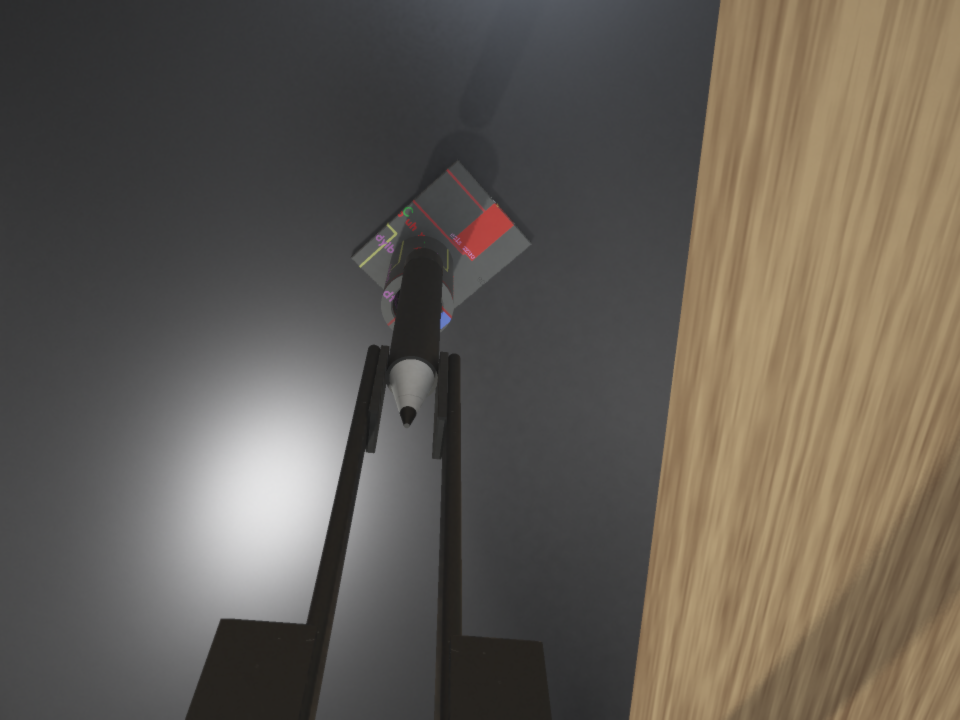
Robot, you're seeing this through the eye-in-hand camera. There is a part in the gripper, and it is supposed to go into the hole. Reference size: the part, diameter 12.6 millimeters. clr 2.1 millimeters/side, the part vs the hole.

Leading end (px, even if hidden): (424, 265)
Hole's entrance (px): (417, 306)
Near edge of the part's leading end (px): (425, 250)
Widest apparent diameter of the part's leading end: 32 px
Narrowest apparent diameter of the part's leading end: 30 px
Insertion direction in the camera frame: [-0.03, -0.46, 0.89]
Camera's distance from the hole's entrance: 25.0 cm
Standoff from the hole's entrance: 2.7 mm
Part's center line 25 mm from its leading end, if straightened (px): (420, 293)
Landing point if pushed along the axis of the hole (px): (424, 262)

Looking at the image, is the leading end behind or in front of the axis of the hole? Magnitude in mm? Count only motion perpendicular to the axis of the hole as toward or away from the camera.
16.1 mm in front

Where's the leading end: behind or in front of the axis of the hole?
In front

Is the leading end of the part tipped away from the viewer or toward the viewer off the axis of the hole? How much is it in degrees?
2° toward

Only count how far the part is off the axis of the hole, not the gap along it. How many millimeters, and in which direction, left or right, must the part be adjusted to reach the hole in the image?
0.7 mm, left

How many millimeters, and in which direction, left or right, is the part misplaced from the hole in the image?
0.7 mm, right
